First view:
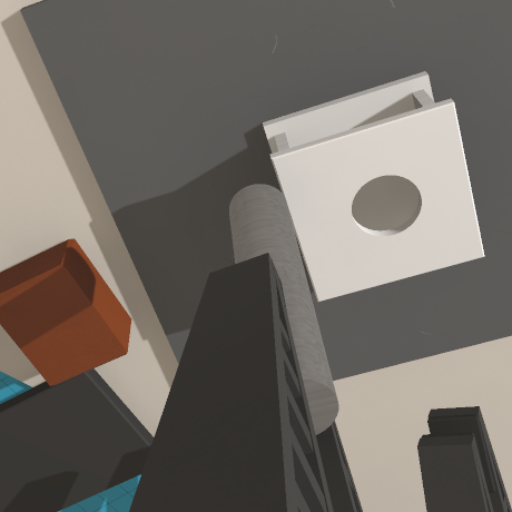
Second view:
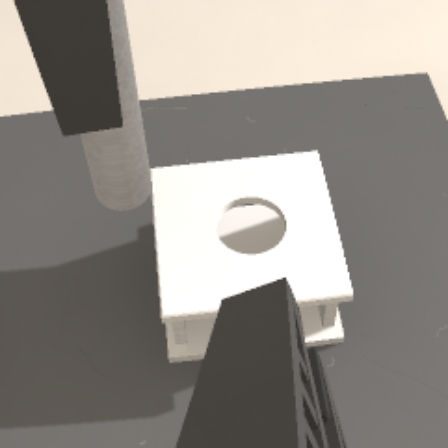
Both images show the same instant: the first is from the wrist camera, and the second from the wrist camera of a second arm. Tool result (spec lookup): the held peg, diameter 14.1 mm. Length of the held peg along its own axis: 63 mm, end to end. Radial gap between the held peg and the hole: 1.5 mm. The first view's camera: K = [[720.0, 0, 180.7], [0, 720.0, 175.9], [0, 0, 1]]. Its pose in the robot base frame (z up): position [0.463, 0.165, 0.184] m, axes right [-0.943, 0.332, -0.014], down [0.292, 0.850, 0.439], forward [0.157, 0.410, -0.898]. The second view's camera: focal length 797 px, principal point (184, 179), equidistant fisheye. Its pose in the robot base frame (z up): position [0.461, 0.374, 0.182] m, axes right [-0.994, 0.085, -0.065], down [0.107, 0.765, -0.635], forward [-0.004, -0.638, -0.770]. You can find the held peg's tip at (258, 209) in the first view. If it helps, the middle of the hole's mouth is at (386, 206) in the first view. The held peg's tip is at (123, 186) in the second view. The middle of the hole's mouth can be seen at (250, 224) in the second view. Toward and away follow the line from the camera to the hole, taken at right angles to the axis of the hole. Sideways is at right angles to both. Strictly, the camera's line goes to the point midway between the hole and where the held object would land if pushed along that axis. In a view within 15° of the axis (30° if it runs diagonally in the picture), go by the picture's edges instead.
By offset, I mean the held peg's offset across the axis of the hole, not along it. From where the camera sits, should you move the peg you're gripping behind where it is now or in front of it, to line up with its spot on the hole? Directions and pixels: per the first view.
Behind
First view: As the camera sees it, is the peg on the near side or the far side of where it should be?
the near side
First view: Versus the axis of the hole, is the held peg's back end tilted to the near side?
No
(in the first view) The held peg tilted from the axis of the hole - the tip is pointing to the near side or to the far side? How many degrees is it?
3.3° to the near side
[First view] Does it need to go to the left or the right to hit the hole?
right
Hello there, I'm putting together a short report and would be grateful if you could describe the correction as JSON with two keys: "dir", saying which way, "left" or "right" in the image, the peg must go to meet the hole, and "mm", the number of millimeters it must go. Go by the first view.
{"dir": "right", "mm": 29.5}
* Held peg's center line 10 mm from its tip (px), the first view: (262, 232)
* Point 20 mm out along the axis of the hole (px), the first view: (408, 249)
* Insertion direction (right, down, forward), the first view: [0.01, -0.44, 0.90]
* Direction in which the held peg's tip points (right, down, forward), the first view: [0.00, -0.49, 0.87]
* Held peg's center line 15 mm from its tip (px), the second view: (115, 149)
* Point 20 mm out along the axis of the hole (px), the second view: (251, 172)
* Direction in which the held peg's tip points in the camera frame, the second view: [0.06, 0.59, 0.81]
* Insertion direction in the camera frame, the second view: [0.06, 0.63, 0.77]
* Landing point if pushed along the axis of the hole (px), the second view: (125, 199)
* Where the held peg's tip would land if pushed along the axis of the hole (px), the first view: (256, 199)
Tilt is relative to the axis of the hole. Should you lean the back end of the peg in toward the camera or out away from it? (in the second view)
away
